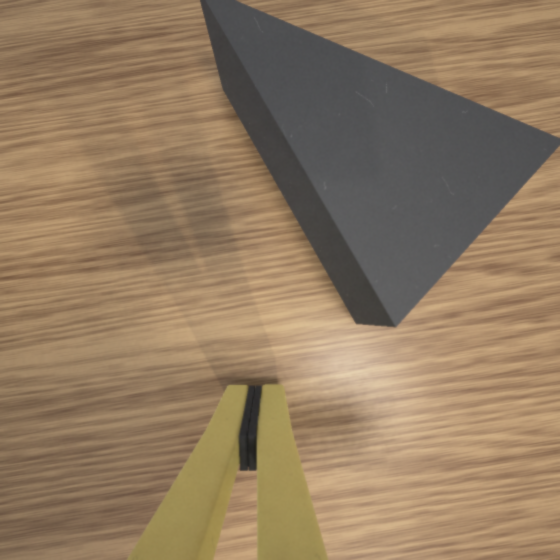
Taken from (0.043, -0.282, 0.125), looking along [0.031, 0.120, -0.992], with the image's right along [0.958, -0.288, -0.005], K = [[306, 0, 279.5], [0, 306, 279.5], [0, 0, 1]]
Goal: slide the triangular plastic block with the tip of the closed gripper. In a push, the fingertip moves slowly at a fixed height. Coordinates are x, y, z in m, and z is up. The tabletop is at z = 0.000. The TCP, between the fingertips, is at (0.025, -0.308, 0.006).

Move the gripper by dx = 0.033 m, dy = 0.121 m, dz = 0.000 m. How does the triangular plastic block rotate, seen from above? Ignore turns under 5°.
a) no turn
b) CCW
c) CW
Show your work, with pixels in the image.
The push goes from (255, 398) to (251, 92).
In the image, it goes mostly up.
The center of mass is at (360, 176). Projected to the push's height, it's at (350, 195).
The push's line passes left of the center of mass.
Pushing up, left of the center of mass, turns it clockwise.
Answer: c
